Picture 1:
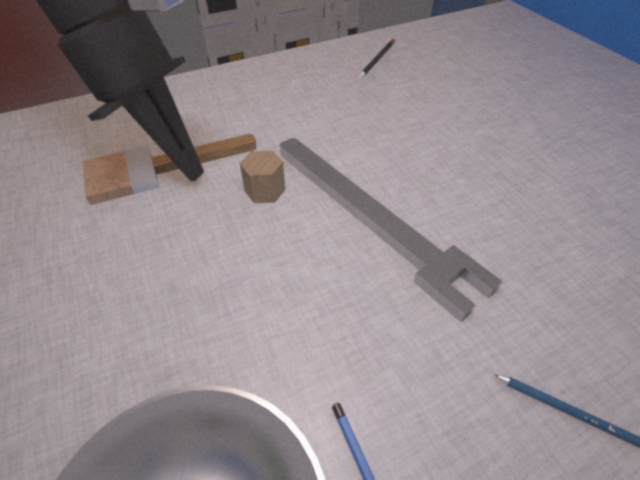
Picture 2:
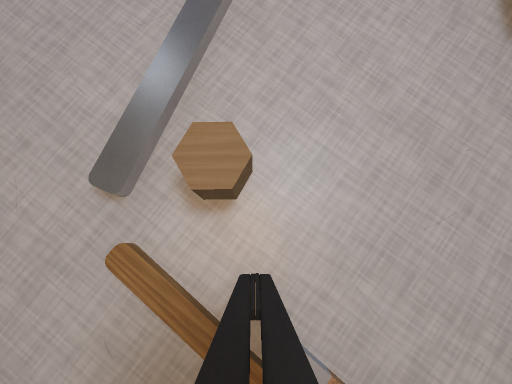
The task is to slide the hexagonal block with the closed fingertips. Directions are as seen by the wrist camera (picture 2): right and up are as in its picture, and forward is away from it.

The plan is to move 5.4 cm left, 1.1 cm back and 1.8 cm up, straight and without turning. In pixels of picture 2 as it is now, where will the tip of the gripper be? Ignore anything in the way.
[158, 252]

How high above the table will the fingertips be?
2.4 cm

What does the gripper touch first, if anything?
Nothing
